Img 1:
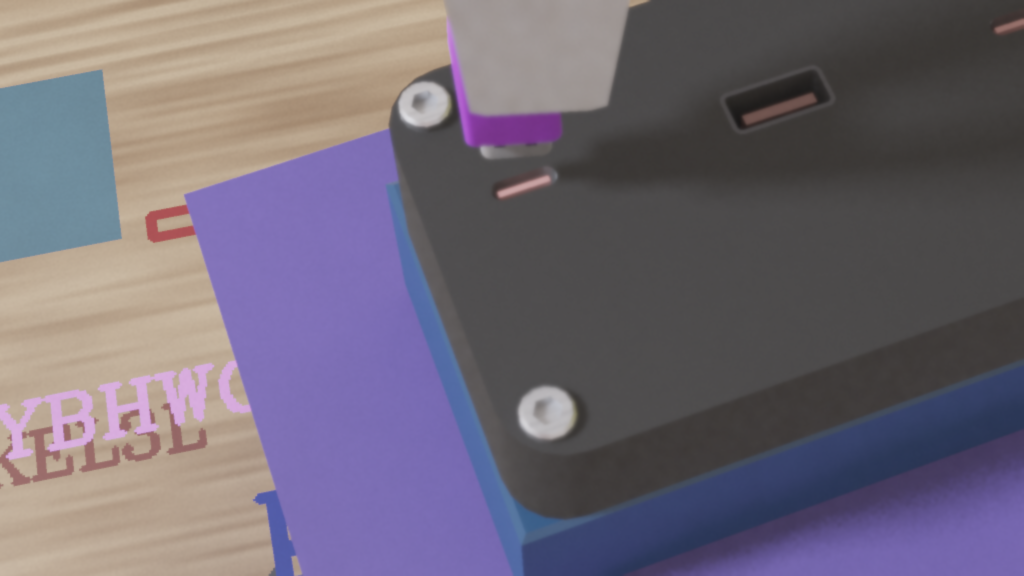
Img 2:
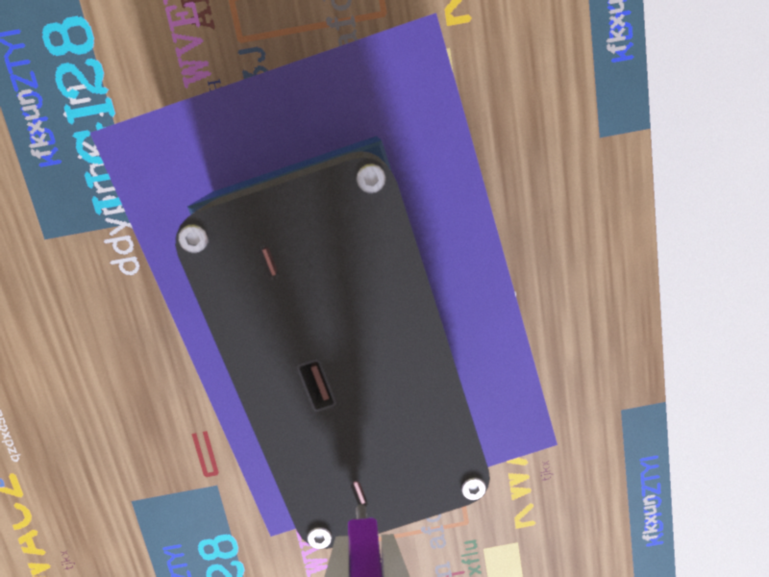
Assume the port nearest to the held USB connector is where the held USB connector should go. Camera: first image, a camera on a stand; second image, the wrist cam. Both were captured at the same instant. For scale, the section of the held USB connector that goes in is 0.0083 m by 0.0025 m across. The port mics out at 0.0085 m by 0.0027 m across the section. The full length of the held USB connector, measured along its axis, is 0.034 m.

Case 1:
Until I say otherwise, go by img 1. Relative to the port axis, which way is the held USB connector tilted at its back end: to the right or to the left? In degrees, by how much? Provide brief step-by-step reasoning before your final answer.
Tip at (516, 148)
10 mm back along its center line: (511, 105)
If it were straight, that would be at (514, 103)
The difference has a component of 3.2 px to the left
At about 8.9 px/mm, that's 3.2 / 8.9 = 0.4 mm
Its back end leans asin(0.4 / 10) = 2° that way, so its tip points to the right
So: Left, 2°
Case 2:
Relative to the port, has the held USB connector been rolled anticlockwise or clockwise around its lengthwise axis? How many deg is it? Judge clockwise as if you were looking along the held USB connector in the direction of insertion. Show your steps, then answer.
Across its tip, its midline runs from (481, 151) to (551, 146)
Matched to the port, that would run from (483, 160) to (549, 137)
So it's rolled about 17° clockwise
So: Clockwise, 17°
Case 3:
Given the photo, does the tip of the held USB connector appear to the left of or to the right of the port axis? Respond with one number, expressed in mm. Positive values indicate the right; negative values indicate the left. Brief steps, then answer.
Tip at (516, 148), port at (523, 183)
Gap along the axis ≈ 8.9 mm
Pushed straight in, it lands at (518, 185)
Its miss has a component of 5.7 px to the left
Scale that way ≈ 8.14 px/mm
Offset = 5.7 / 8.14 = 0.7 mm
So: -0.7
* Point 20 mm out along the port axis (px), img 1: (520, 95)
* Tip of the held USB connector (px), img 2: (361, 517)
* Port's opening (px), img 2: (359, 494)
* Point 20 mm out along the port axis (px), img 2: (360, 543)
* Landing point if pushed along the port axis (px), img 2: (360, 497)
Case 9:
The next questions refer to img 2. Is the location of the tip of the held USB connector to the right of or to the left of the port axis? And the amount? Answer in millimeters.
Right, 0.3 mm
